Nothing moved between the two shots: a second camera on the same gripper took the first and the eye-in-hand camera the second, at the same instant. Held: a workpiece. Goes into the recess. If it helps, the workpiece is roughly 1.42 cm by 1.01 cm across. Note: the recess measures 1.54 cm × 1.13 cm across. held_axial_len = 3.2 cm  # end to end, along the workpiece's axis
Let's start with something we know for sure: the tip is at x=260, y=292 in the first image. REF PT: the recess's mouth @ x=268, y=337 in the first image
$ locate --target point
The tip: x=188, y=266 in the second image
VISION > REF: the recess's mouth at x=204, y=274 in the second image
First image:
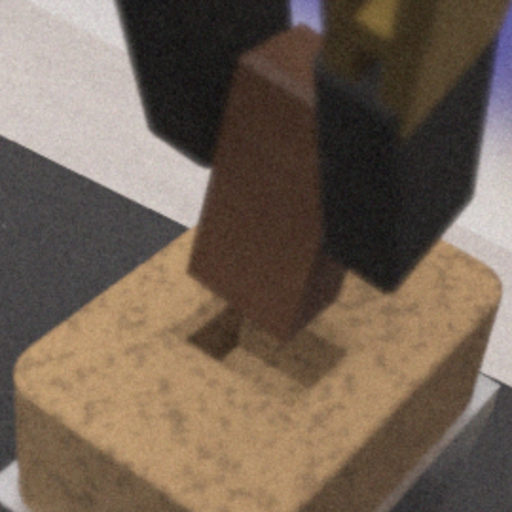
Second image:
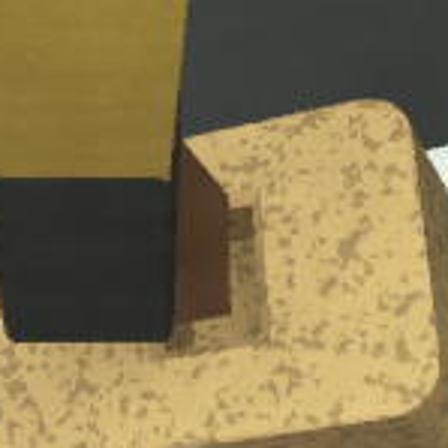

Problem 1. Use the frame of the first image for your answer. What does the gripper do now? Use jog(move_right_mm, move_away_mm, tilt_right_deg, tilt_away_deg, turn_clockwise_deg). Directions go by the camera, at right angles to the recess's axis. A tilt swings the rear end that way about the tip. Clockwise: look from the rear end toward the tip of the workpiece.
jog(1.6, -0.3, -7, 1, 0)
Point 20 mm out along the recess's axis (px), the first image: x=287, y=206
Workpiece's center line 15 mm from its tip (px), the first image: x=290, y=195
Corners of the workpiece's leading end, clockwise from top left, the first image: x=195, y=279, x=240, y=246, x=324, y=305, x=281, y=341
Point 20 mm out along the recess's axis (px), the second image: x=133, y=210
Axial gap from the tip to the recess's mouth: 6.8 mm
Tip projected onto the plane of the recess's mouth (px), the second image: x=210, y=285
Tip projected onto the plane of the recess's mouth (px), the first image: x=254, y=334
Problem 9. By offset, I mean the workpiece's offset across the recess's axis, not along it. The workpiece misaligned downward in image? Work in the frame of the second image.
Yes
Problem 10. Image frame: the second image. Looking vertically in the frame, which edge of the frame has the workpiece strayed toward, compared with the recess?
The bottom edge
